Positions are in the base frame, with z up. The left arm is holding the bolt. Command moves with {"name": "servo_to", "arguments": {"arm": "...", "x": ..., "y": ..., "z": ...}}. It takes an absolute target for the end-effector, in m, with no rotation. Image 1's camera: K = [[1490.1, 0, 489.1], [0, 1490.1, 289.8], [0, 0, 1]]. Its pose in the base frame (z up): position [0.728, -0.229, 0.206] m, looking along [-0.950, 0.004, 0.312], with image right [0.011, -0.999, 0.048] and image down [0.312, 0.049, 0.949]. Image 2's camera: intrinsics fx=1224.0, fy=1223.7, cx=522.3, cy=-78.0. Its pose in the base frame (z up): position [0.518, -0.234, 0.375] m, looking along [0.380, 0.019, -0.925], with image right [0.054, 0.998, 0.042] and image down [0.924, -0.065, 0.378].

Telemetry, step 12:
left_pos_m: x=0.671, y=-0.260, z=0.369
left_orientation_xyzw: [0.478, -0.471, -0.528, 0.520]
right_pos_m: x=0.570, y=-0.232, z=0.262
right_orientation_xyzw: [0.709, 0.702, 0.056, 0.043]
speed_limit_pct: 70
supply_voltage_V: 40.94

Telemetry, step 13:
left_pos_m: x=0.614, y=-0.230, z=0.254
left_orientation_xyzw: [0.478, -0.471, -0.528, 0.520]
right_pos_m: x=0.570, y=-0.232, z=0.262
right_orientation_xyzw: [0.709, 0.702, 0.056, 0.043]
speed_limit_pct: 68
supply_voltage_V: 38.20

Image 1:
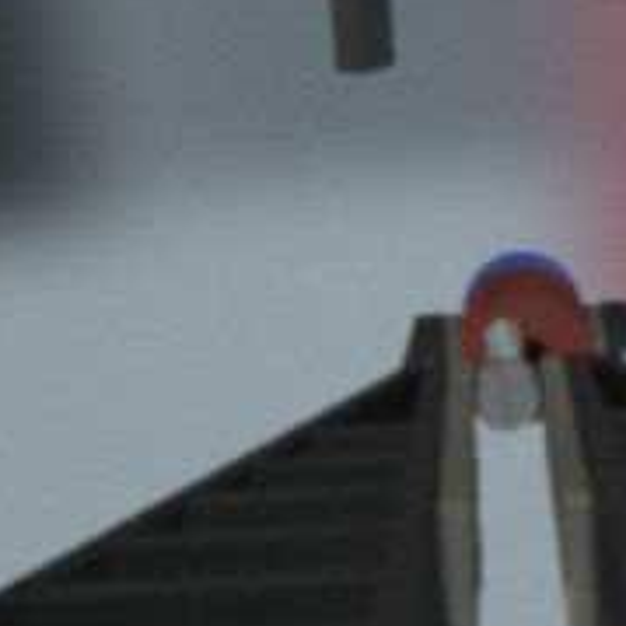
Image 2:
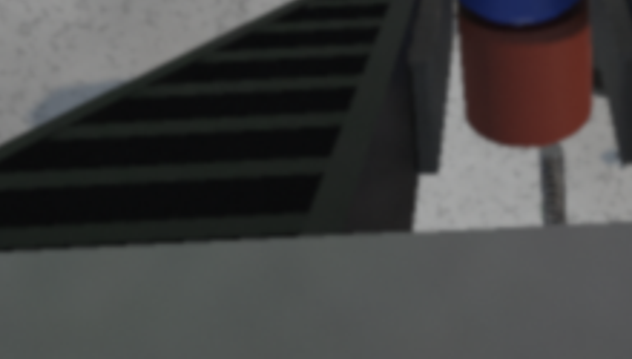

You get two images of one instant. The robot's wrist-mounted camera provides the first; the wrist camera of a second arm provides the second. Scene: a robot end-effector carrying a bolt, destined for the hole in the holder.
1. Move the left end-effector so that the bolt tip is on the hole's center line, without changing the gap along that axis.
{"name": "servo_to", "arguments": {"arm": "left", "x": 0.615, "y": -0.232, "z": 0.259}}
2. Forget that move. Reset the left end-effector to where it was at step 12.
{"name": "servo_to", "arguments": {"arm": "left", "x": 0.671, "y": -0.260, "z": 0.369}}
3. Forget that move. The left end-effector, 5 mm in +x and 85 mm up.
{"name": "servo_to", "arguments": {"arm": "left", "x": 0.619, "y": -0.230, "z": 0.339}}
